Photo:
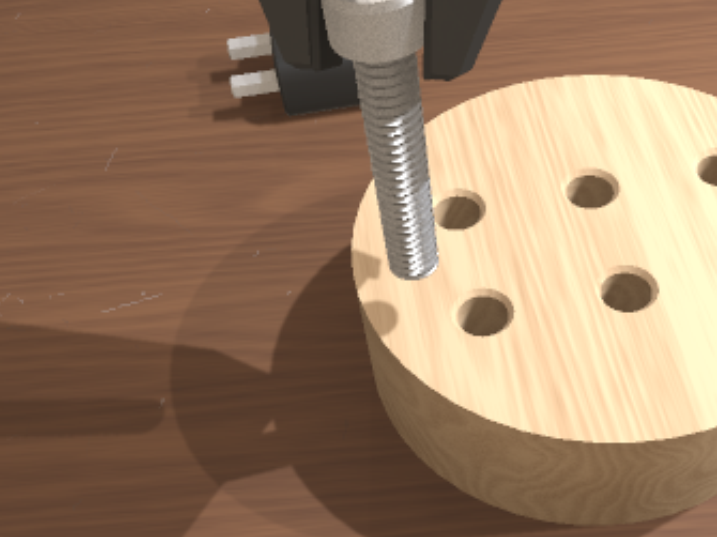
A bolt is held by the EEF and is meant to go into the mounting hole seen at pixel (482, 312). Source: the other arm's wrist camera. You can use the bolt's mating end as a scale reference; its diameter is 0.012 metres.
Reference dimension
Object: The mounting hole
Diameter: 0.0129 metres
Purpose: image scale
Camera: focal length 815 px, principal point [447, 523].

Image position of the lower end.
[414, 263]
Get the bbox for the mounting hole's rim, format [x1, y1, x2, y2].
[456, 292, 508, 332]
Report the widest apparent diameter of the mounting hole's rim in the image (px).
52 px
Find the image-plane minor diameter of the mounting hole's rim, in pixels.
40 px
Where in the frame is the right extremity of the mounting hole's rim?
[508, 310]
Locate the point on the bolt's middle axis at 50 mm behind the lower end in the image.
[383, 47]
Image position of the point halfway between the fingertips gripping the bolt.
[380, 72]
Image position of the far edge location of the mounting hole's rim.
[480, 292]
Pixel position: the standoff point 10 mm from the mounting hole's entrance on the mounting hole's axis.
[482, 282]
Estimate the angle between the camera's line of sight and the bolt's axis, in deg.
48°
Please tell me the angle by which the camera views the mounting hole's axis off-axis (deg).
42°
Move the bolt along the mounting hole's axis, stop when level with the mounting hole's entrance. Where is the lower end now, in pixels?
[418, 306]
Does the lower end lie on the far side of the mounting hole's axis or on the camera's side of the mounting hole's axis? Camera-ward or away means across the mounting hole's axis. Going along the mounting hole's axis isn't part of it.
far side
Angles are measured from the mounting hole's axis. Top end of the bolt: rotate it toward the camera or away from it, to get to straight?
Toward
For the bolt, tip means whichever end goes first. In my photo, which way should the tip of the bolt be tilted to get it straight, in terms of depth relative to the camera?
Away from the camera
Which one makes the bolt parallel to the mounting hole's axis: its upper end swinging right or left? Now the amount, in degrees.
right, 2°
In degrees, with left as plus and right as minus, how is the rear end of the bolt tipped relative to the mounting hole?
+2°
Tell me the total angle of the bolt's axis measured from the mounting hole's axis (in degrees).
4°
